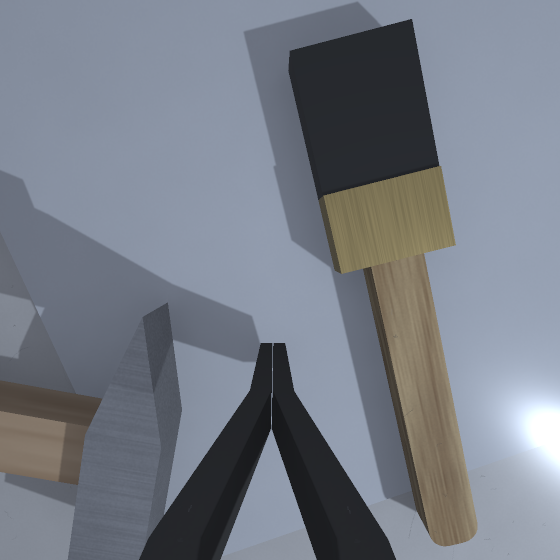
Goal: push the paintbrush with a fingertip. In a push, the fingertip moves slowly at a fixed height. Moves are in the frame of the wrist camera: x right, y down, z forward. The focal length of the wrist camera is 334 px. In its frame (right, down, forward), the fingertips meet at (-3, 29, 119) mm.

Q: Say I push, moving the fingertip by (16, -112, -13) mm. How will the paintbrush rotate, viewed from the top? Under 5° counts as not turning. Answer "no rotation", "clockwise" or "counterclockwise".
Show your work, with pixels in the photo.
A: The push goes from (272, 361) to (323, 17).
In the photo, it goes mostly up.
The center of mass is at (393, 268).
The push's line passes left of the center of mass.
Pushing up, left of the center of mass, turns it clockwise.
Answer: clockwise
